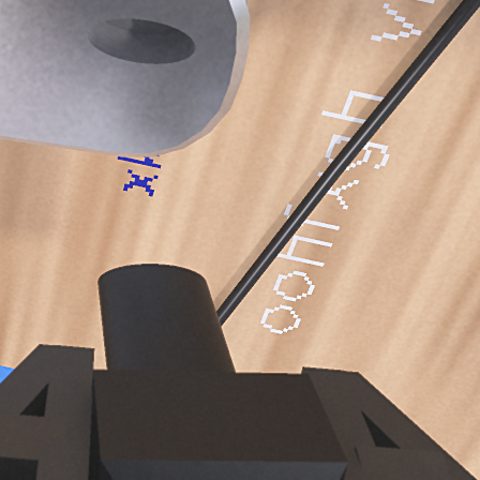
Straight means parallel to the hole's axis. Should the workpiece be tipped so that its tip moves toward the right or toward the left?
Its tip should move toward the right.
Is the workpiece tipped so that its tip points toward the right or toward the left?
Its tip points toward the left.
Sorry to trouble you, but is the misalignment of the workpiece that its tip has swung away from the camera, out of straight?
Yes
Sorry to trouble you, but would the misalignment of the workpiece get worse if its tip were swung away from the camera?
Yes
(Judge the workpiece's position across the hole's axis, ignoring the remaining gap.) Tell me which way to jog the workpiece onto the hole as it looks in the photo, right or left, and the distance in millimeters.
Left, 2.9 millimeters
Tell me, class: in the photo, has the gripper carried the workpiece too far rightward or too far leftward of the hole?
It has carried it too far rightward.
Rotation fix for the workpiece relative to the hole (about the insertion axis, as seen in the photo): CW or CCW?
CW
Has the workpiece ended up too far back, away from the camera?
Yes
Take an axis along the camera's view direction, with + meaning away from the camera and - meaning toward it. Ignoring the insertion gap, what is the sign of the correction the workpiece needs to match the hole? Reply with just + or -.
-
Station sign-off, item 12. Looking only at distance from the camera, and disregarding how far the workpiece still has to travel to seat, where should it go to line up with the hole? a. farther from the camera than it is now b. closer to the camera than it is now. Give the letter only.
b
